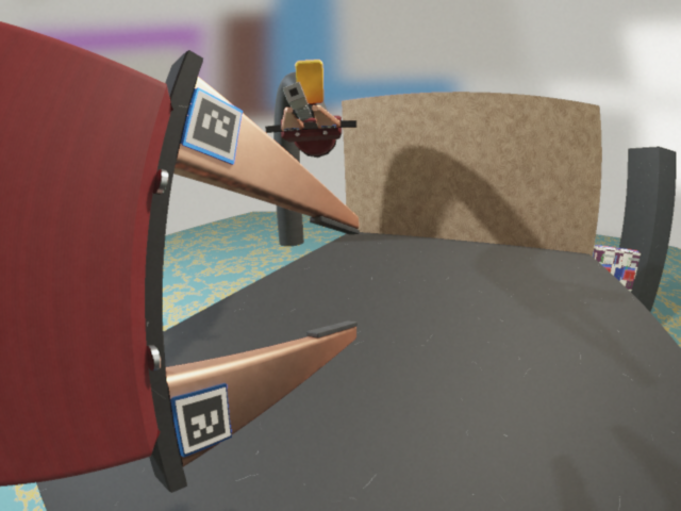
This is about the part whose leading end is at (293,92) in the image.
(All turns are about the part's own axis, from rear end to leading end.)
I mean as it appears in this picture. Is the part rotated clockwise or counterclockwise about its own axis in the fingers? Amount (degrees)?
counterclockwise, 17.8°

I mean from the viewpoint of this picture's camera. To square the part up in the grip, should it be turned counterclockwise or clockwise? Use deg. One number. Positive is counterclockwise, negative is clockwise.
-17.8

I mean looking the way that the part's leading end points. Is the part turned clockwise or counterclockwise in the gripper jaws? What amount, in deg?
clockwise, 17.8°

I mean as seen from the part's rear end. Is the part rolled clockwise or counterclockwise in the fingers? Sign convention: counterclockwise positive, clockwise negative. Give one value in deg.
-17.8

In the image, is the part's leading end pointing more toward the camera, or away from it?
toward
